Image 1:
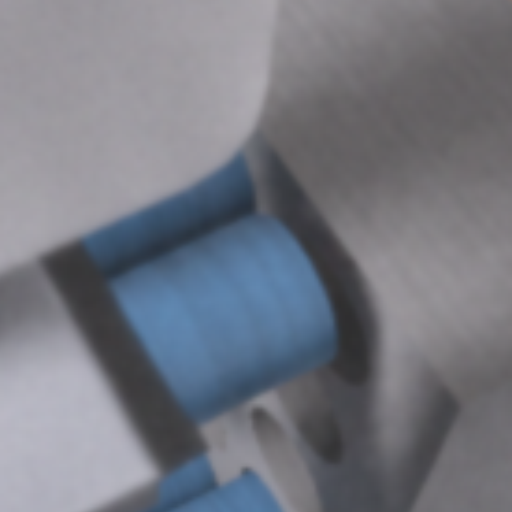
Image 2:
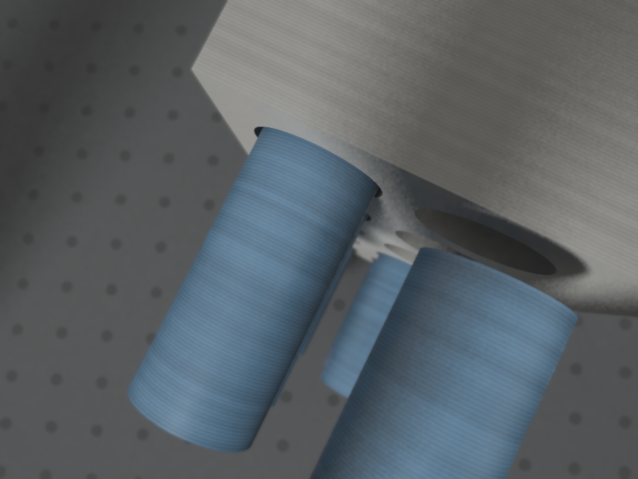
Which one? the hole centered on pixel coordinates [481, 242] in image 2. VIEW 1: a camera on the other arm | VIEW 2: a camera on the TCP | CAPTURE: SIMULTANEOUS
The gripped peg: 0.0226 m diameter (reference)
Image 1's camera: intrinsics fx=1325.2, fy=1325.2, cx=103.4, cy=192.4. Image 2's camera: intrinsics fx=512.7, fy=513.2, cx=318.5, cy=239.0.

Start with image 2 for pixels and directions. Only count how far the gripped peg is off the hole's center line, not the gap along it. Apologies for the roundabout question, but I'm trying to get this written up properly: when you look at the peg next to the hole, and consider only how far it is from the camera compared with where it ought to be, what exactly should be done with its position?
Move it farther from the camera

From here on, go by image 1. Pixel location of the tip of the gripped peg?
[290, 287]

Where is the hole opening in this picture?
[321, 309]

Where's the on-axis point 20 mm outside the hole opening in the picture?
[205, 367]

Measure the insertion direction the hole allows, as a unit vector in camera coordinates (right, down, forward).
[0.89, -0.40, 0.23]

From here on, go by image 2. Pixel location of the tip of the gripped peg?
[493, 283]

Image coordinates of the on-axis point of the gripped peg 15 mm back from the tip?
[448, 380]

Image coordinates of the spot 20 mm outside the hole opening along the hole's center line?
[431, 349]

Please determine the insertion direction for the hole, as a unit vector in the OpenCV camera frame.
[0.44, -0.89, 0.07]

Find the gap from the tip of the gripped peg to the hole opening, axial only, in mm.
7.6

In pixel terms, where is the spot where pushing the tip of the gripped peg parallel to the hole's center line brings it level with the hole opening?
[516, 235]

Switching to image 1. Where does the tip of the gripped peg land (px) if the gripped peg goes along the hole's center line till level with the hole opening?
[337, 264]
